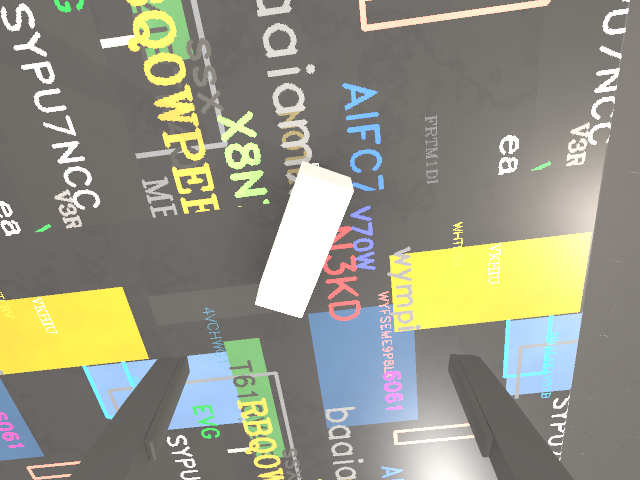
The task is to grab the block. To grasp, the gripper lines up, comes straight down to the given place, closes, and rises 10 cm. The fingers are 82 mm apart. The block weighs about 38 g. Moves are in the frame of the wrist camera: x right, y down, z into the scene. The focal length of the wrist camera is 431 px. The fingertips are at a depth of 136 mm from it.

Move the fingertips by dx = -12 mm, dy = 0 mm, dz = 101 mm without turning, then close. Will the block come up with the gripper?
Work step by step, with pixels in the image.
Open fingertips: (222, 310) and (371, 309)
Their height above the table: 13 mm
Way in: clear.
The fingers overlap it by 9 mm from their tips.
They only catch its edge, so the first finger pushes it aside.
Answer: No

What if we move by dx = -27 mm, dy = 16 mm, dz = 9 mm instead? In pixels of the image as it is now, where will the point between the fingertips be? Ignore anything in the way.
(240, 400)

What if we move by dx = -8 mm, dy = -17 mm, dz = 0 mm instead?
(293, 308)

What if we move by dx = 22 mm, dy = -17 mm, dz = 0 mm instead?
(387, 309)

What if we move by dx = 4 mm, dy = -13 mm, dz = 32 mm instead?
(328, 305)

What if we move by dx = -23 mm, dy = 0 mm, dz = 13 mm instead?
(253, 351)

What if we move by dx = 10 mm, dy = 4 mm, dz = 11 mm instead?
(346, 364)
